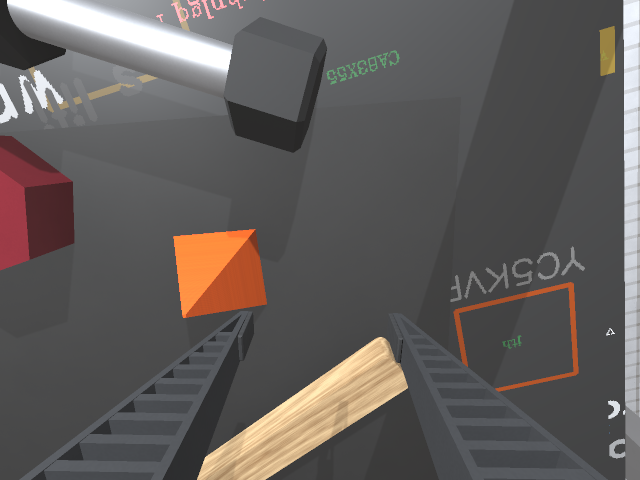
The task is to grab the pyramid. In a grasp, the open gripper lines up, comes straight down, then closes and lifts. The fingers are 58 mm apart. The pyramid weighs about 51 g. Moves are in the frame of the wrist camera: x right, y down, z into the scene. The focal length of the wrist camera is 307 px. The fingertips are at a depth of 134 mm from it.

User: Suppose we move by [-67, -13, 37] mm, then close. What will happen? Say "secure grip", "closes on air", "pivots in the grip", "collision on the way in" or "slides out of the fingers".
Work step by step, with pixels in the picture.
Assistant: Open fingertips: [147, 281] and [251, 282]
Their height above the table: 33 mm
Way in: clear.
The fingers overlap it by 22 mm from their tips.
Width at the pads: 23 mm
Once gripped, the pads press on it about 25° from head-on.
Weight: about 51 g
Center of mass: [214, 280], 7 mm horizontally from the middle of where it's gripped
The pads can hold that.
Answer: secure grip

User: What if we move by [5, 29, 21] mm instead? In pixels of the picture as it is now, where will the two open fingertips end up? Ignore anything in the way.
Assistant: [273, 369] and [389, 370]

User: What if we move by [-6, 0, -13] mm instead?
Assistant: [232, 331] and [379, 333]

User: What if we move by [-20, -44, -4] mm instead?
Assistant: [205, 221] and [342, 223]

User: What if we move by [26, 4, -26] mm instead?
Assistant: [312, 352] and [478, 355]

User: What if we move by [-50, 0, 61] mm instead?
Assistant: [195, 296] and [287, 297]

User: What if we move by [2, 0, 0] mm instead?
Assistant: [258, 322] and [392, 324]

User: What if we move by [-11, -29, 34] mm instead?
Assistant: [247, 252] and [353, 254]
